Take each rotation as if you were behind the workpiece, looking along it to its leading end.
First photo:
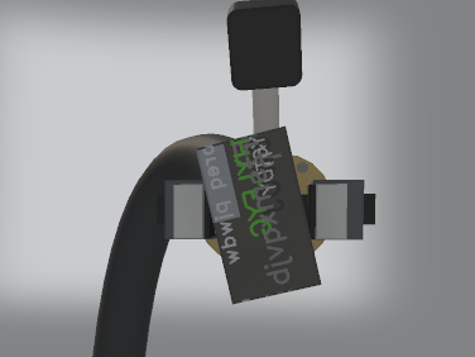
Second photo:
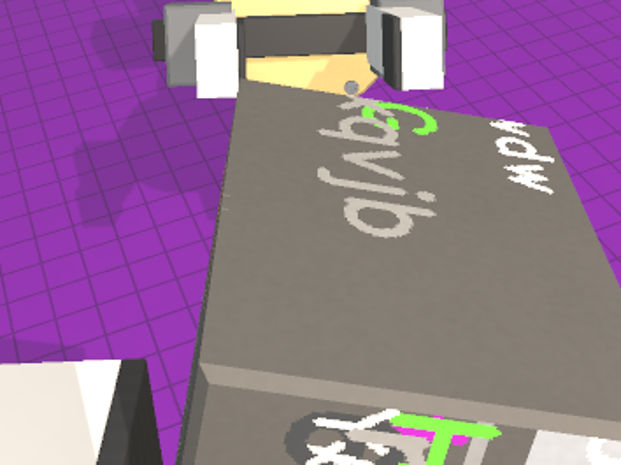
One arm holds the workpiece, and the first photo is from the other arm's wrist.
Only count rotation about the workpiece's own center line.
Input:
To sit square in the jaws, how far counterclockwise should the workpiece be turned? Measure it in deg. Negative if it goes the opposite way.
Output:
13
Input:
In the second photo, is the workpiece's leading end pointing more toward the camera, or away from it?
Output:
Away
